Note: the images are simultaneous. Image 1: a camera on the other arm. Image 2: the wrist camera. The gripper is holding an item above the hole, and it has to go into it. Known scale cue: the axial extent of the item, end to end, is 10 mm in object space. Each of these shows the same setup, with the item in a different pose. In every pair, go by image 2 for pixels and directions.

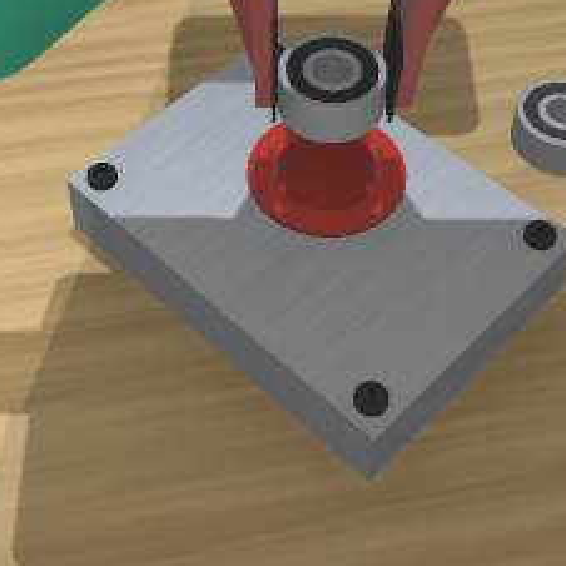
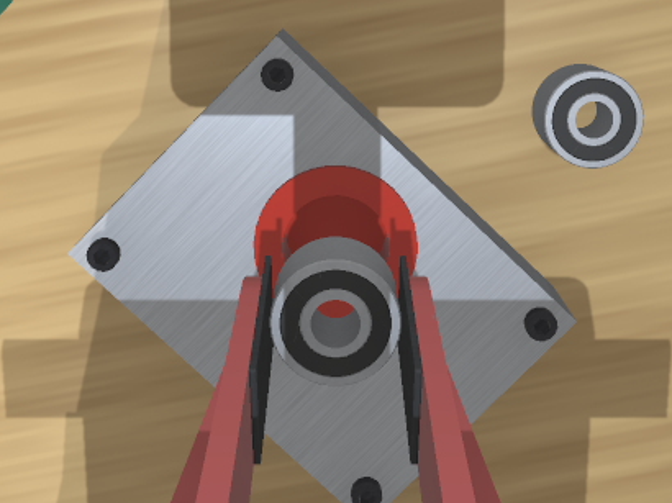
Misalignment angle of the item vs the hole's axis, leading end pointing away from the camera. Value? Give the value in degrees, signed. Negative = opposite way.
0

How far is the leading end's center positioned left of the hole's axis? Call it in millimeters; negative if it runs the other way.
0

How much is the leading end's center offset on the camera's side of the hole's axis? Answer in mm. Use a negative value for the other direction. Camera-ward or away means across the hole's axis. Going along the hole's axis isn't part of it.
0

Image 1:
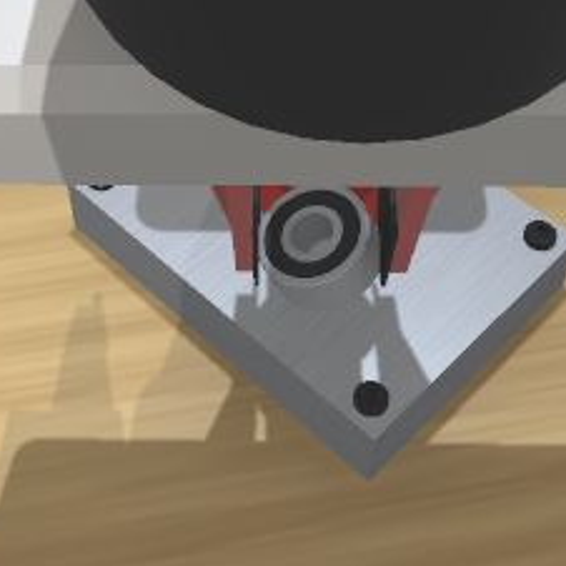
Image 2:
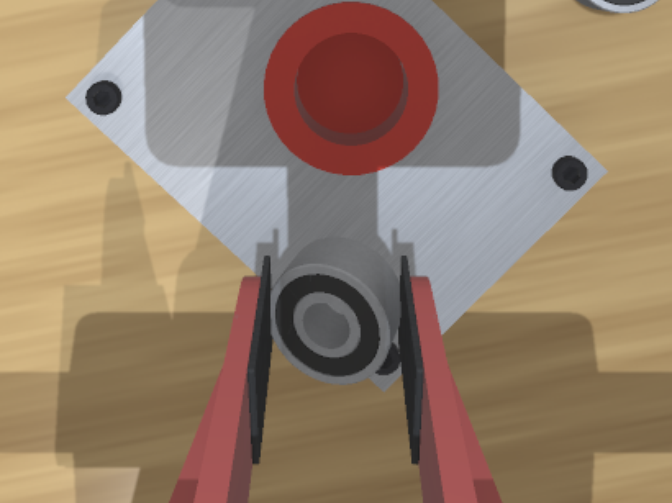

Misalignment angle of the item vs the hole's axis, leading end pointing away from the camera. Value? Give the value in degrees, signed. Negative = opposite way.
-5

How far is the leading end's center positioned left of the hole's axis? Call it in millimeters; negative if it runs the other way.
3

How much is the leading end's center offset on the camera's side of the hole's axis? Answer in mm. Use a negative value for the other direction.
-33

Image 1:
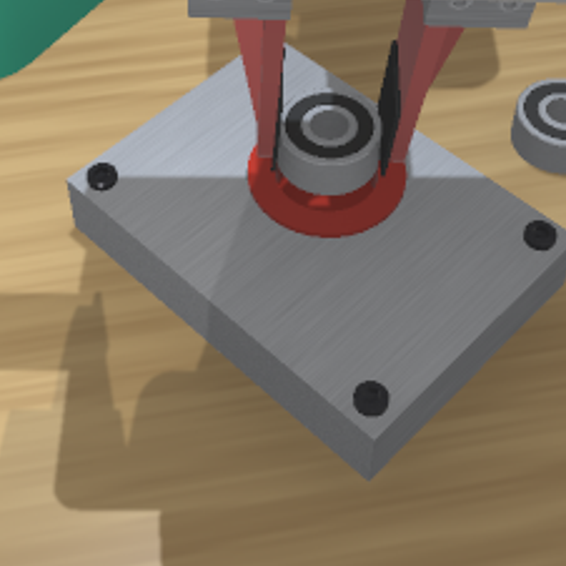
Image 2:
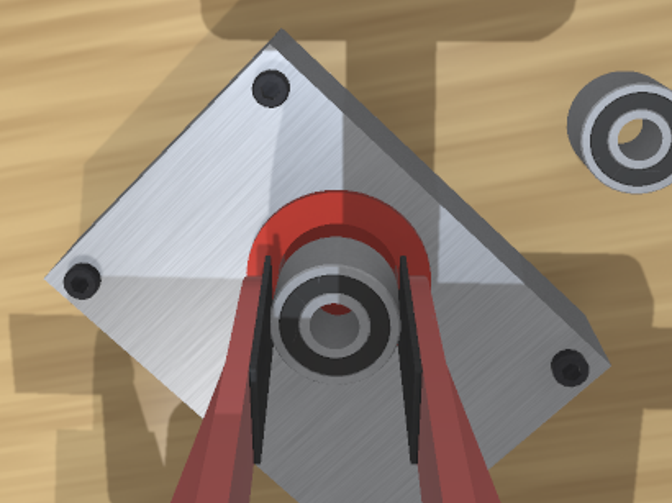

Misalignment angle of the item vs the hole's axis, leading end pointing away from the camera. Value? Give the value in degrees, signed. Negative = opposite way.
0

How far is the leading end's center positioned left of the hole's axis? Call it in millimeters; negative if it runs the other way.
0

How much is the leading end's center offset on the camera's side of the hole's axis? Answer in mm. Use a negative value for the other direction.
0

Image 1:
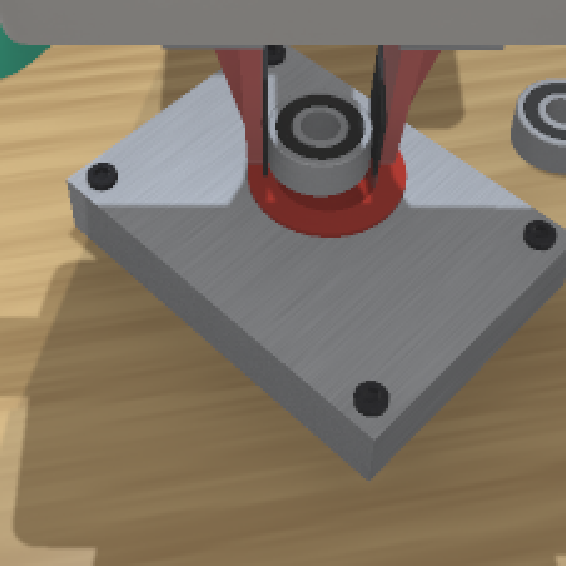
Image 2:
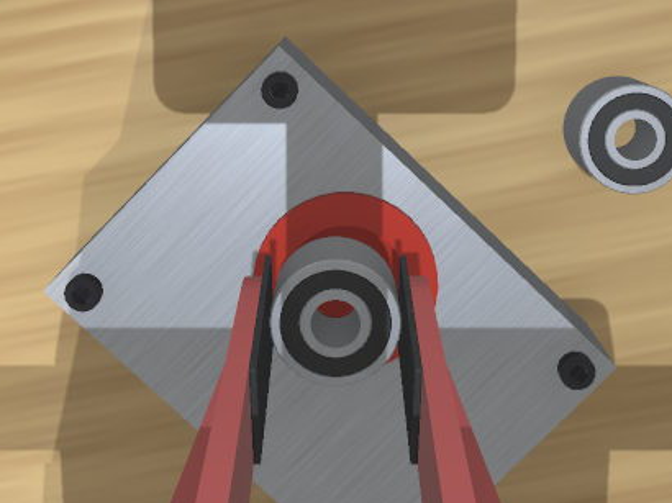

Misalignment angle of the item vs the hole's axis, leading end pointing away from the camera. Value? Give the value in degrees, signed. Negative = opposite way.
0

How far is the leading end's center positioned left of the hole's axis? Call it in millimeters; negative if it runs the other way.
2

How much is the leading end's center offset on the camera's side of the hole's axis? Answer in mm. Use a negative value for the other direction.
0
